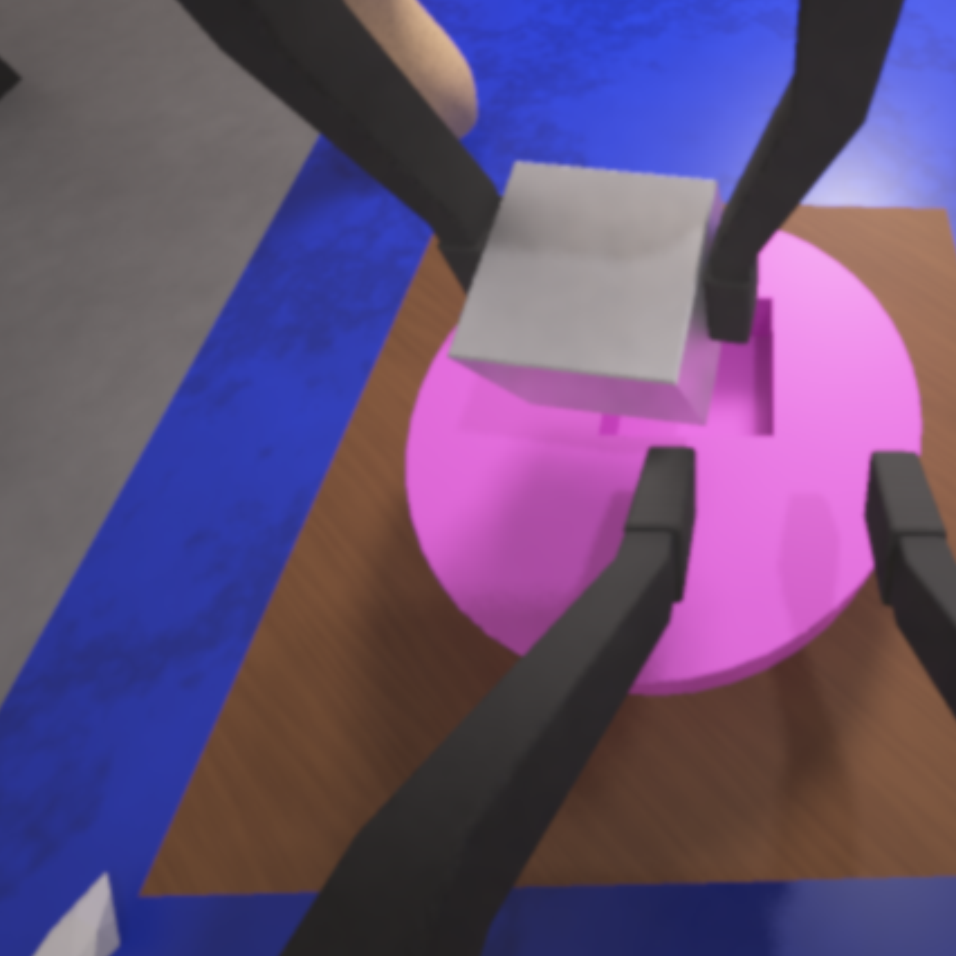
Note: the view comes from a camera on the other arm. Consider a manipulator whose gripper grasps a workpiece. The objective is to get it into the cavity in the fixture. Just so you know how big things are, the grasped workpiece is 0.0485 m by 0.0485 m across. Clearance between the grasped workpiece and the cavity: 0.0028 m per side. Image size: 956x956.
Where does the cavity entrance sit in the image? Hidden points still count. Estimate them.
[693, 360]

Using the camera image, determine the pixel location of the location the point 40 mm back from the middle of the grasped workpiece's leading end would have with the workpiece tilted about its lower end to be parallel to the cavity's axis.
[614, 236]

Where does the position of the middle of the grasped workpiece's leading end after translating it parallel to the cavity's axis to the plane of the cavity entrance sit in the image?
[651, 385]

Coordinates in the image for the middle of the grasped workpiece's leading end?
[638, 331]

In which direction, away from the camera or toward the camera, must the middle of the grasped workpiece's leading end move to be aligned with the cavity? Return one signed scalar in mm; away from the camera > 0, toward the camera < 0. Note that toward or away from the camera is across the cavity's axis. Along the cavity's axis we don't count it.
5.9

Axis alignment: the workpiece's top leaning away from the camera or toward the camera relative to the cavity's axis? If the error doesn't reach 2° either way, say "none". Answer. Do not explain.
toward

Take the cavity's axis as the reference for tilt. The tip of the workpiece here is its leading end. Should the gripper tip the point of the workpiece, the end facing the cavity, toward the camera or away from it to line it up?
Toward the camera

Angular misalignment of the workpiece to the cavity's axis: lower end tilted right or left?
right

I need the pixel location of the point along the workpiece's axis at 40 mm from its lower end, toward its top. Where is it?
[595, 272]

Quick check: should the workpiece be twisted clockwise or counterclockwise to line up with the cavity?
counterclockwise

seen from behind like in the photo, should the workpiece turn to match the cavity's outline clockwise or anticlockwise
anticlockwise

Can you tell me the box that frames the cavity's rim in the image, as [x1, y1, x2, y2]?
[598, 294, 774, 436]

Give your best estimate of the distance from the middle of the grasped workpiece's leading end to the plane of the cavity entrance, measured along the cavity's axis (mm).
31.2 mm

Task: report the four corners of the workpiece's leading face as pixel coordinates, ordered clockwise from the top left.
[578, 249], [732, 265], [705, 424], [534, 403]
